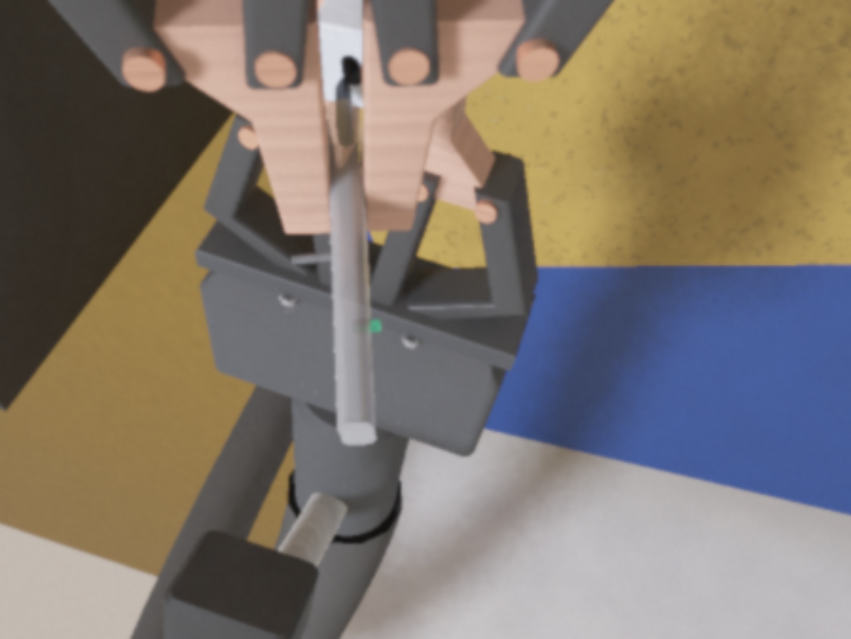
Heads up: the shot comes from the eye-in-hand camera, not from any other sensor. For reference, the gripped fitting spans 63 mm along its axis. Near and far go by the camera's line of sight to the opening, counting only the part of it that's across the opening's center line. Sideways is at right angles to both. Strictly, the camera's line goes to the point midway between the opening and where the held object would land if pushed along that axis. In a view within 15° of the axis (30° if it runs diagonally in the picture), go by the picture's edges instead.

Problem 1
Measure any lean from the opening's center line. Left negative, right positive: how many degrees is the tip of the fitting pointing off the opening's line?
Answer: -21°
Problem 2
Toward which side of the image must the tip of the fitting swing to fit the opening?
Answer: Right
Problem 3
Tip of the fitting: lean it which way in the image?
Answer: Right
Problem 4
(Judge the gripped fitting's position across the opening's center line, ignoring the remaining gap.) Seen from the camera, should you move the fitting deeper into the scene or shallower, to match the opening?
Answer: Shallower
